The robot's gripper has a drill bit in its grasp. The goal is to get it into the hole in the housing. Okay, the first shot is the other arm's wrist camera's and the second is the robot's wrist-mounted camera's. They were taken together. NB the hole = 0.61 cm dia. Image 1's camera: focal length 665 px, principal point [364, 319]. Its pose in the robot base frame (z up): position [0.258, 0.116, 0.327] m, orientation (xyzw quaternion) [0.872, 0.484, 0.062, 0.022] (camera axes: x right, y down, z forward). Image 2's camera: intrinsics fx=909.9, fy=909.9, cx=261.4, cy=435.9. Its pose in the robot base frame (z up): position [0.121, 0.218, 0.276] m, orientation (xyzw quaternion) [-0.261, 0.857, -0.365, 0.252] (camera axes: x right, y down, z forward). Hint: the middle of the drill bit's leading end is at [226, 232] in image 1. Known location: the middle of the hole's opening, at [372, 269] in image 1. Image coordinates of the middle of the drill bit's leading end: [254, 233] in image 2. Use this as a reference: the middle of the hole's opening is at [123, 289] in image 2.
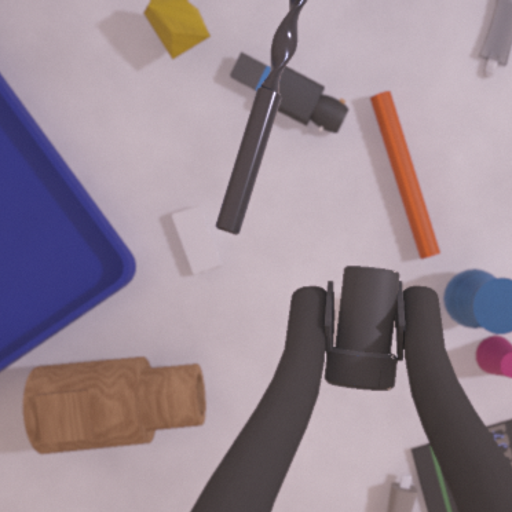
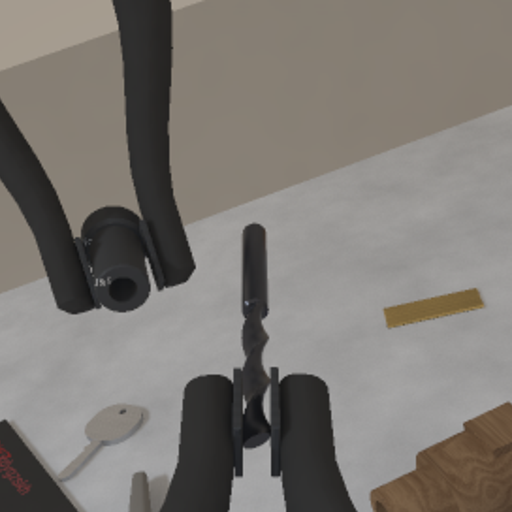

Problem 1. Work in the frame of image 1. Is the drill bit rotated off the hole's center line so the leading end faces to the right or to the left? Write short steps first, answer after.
Leading end at [226, 232]
30 mm back along its center line: [273, 81]
If it were straight, that would be at [244, 77]
The difference has a component of 29.8 px to the right
At about 5.3 px/mm, that's 29.8 / 5.3 = 5.6 mm
Its rear end leans asin(5.6 / 30) = 11° that way, so its leading end points to the left
=> Left
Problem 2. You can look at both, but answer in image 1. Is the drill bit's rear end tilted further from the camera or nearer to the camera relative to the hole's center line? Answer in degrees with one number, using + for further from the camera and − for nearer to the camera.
-3
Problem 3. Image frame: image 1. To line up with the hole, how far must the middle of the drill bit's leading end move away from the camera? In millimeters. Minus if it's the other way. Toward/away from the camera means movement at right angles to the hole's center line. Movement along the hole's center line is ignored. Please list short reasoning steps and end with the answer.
Image 1: leading end at [226, 232], hole at [372, 269]
Image 2: leading end at [254, 233], hole at [123, 289]
Let g be the gap along the axis, d the offset away from image 1's camera, and s the offset to the right in image 1
s ≈ -29.2 mm
In image 1 it looks 4.0 mm out along the axis: 1.0 g - 0.09 d - 0.01 s = 4.0
In image 2 it looks -7.2 mm out along the axis: 0.53 g + 0.83 d + 0.16 s = -7.2
Solving: g = 3.2 mm, d = -5.1 mm
=> 5.1
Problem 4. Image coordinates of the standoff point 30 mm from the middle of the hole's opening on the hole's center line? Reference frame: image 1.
[388, 123]
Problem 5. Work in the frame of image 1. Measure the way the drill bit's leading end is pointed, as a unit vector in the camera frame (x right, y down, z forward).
[-0.30, 0.95, 0.02]
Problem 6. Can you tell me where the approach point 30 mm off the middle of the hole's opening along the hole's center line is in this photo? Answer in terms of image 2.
[138, 377]
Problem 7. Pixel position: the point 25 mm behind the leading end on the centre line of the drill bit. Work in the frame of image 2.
[255, 301]
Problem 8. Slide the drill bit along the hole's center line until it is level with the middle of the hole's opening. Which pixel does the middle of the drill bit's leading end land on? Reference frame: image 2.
[251, 225]
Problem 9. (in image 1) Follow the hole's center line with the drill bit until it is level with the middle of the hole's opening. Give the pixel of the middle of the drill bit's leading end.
[224, 249]
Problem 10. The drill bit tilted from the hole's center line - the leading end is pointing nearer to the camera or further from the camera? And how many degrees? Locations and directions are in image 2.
2° further
